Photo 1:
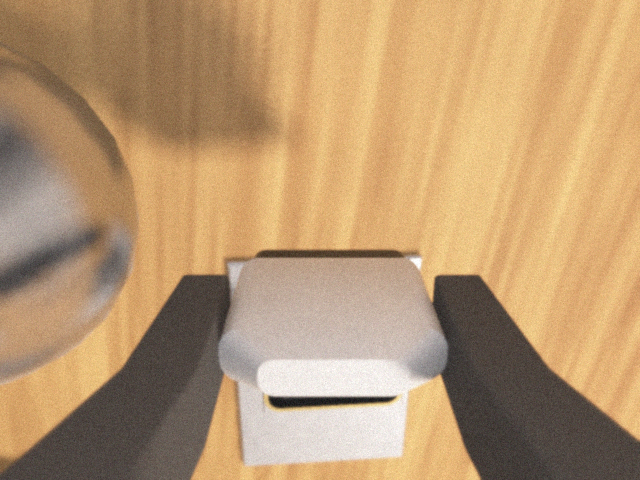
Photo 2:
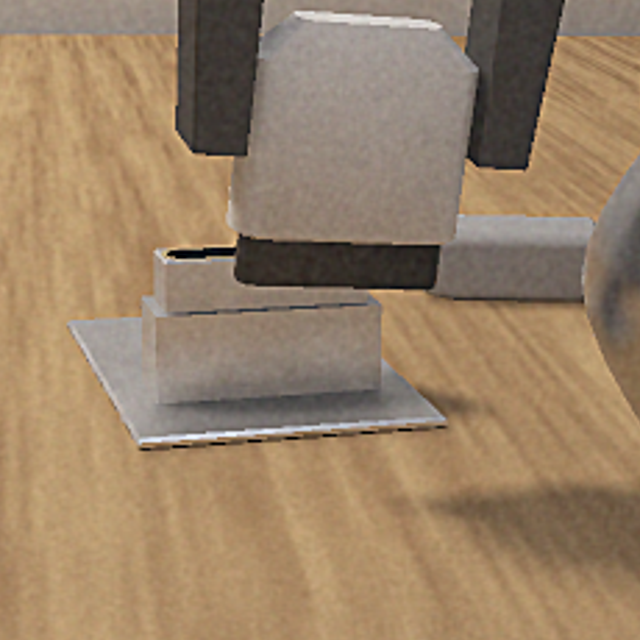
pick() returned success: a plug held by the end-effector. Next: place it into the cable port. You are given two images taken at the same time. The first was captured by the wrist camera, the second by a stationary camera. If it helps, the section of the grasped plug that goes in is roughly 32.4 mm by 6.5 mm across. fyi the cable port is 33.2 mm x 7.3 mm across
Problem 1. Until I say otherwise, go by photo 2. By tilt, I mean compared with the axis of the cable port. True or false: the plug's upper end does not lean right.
false

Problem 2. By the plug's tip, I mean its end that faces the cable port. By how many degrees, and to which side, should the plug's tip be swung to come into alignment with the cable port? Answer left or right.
6 degrees, right

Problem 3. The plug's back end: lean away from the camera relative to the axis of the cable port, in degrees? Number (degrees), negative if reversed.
-4

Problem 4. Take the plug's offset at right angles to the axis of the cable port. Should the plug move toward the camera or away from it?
away

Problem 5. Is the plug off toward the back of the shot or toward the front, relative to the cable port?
Toward the front
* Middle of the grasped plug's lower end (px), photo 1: (329,263)
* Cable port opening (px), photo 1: (333,395)
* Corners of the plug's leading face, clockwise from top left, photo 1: (253,249), (405,249), (404,276), (254,276)
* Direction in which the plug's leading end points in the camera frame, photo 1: [0.00, -0.37, 0.93]
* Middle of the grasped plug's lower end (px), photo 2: (335,281)
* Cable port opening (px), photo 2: (261,250)
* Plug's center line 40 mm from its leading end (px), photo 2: (367,29)
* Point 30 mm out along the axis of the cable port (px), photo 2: (262,79)
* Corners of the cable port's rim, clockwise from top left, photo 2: (163,250), (347,242), (358,251), (171,259)
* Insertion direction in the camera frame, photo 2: [-0.03, 0.96, 0.26]
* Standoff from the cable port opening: 4.3 mm
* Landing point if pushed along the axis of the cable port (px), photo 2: (335,308)
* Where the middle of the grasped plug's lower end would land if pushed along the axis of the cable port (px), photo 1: (327,253)
